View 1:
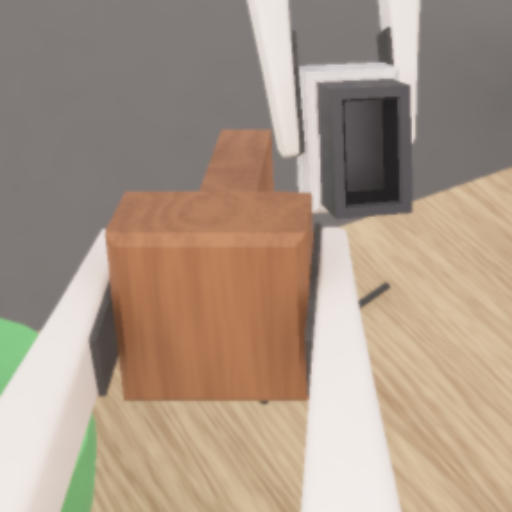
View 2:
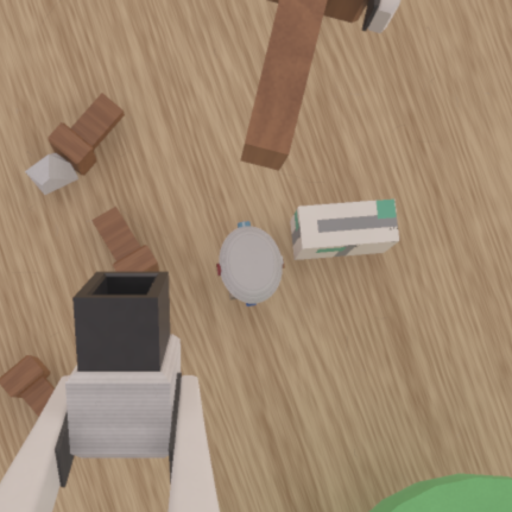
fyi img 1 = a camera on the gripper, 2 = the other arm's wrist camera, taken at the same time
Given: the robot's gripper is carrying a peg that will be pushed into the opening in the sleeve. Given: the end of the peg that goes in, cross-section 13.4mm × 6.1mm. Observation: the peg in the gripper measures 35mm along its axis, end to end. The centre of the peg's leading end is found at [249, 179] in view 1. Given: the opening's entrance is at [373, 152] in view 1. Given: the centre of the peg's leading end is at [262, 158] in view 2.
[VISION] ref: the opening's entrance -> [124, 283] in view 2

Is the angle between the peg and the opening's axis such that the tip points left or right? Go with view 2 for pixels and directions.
left
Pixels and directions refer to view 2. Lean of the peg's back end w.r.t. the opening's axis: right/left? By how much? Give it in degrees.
right, 14 degrees
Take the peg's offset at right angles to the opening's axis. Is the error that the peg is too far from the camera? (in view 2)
No
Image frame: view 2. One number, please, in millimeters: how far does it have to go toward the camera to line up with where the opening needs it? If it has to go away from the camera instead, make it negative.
-2 mm
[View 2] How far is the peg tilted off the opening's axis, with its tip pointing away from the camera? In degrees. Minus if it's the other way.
-12
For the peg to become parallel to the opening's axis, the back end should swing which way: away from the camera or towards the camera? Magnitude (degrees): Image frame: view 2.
towards, 12 degrees
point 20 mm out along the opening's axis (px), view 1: [410, 176]
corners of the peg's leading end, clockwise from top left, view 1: [221, 129], [271, 129], [275, 227], [227, 227]
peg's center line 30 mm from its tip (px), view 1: [217, 297]
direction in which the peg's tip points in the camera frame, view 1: [-0.01, -0.42, 0.91]
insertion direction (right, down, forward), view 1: [-0.25, -0.20, 0.95]
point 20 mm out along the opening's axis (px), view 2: [118, 144]
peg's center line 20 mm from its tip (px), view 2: [297, 15]
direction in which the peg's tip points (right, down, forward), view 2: [-0.24, 0.97, 0.09]
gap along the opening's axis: 18 mm
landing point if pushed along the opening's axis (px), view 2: [261, 284]
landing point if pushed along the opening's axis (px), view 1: [232, 156]
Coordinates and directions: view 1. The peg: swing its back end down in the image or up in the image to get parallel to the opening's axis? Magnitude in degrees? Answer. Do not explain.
up, 12 degrees
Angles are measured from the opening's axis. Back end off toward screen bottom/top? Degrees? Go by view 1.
Toward screen bottom, 12°
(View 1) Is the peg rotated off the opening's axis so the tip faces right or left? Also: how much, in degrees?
right, 13 degrees
